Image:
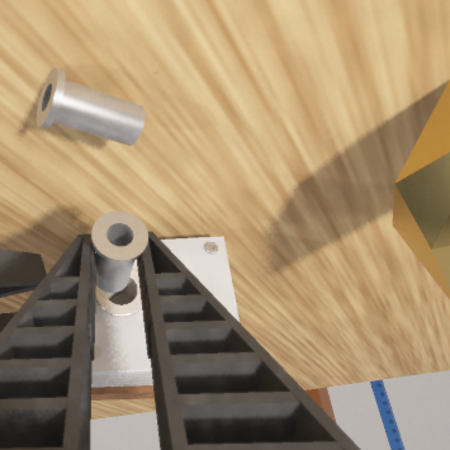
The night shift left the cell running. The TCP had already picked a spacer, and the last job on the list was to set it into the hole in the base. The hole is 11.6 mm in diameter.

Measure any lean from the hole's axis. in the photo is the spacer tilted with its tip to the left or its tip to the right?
left
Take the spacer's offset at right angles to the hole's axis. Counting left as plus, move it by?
-2.9 mm
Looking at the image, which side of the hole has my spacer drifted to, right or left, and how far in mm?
Left, 2.9 mm
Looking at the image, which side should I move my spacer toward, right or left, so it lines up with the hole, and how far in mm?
Right, 2.9 mm
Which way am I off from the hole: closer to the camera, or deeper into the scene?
Closer to the camera.
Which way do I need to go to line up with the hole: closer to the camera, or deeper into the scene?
Deeper into the scene.
